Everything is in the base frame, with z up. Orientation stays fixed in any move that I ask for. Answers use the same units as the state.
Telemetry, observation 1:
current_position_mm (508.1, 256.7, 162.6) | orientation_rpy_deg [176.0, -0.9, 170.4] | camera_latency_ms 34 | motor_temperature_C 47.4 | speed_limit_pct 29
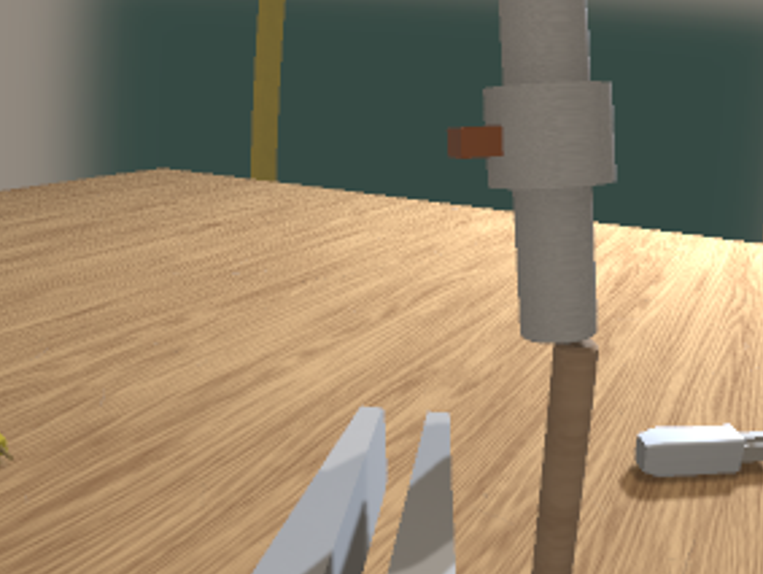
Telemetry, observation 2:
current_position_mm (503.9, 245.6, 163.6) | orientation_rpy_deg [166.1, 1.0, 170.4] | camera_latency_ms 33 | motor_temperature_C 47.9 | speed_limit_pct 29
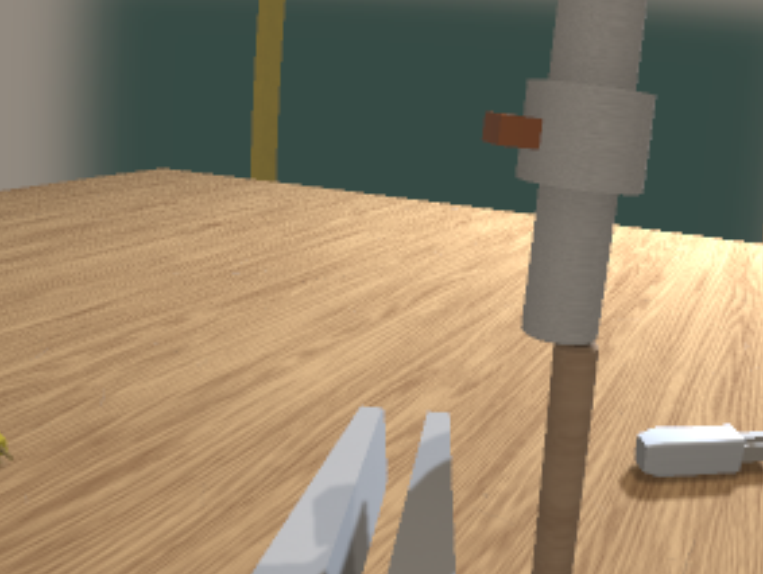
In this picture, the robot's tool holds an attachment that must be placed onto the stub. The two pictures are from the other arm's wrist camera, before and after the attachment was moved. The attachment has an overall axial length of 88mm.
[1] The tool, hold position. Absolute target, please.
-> (503.9, 245.6, 163.6)
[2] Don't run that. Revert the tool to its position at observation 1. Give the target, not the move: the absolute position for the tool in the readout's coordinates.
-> (508.1, 256.7, 162.6)
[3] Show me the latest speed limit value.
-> 29%
